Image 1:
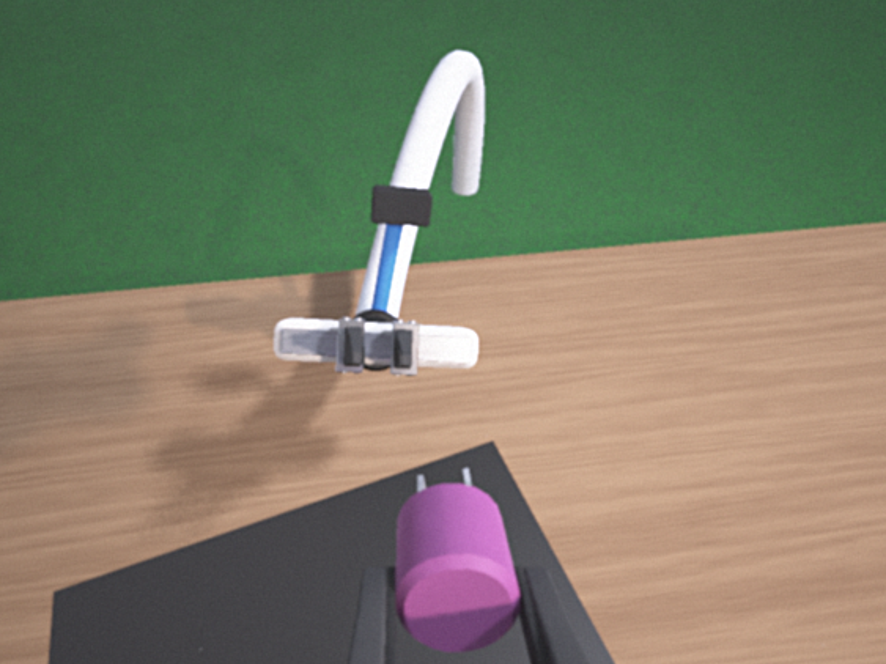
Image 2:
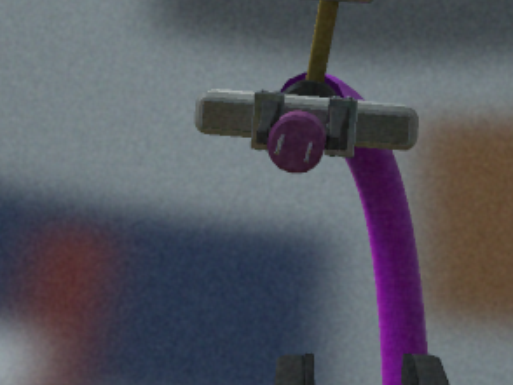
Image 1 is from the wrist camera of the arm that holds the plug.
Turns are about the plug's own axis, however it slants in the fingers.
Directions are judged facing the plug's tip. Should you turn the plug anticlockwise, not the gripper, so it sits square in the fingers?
Yes
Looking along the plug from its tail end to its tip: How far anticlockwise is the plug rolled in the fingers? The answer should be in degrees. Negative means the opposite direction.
10
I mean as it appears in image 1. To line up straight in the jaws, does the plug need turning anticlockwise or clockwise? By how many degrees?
10° clockwise
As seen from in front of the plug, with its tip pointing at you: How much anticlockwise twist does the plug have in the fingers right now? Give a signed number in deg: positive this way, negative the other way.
-10
